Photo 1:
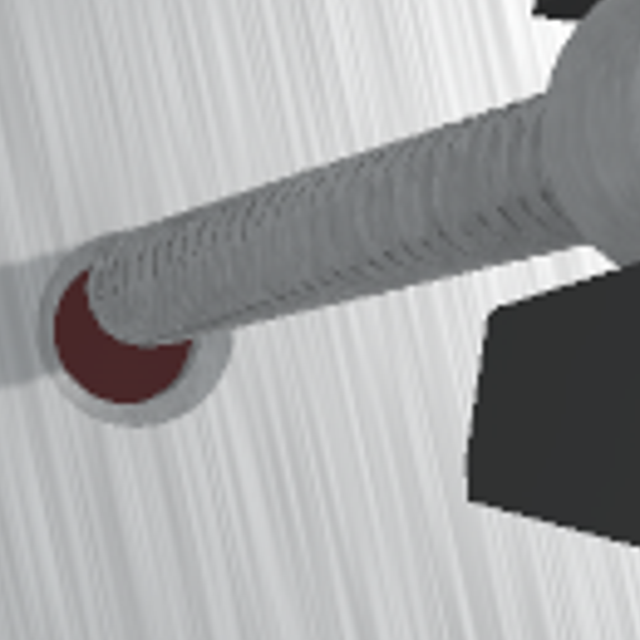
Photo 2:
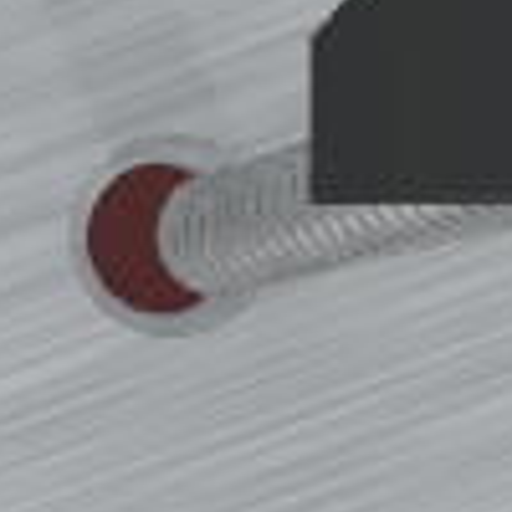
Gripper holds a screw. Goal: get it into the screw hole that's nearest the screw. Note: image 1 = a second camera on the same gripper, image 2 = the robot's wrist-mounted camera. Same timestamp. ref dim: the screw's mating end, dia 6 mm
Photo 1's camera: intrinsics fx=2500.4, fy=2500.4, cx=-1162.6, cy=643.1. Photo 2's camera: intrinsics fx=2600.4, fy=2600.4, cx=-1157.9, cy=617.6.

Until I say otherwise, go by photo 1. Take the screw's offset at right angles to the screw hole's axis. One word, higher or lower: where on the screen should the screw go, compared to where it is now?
lower
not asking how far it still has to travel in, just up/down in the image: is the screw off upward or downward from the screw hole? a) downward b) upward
b
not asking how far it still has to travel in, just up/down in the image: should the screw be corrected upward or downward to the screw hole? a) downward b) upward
a
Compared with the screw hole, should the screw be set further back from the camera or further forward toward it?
Further forward
